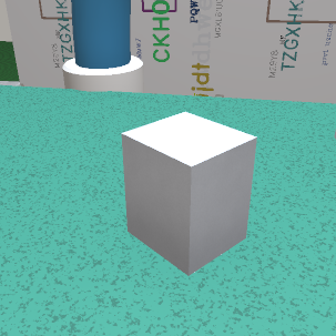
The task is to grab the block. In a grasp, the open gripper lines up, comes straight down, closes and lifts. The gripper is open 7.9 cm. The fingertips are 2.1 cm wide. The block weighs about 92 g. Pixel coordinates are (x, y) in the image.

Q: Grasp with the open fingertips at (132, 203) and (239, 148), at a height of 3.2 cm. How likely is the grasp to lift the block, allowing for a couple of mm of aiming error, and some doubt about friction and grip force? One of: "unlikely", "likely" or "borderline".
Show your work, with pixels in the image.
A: Way in: clear.
The fingers overlap it by 2.4 cm from their tips.
Width at the pads: 4.1 cm
Once gripped, the pads press on it head-on.
Weight: about 92 g
Center of mass: (186, 188), 0.4 cm horizontally from the middle of where it's gripped
The pads can hold that.
Answer: likely
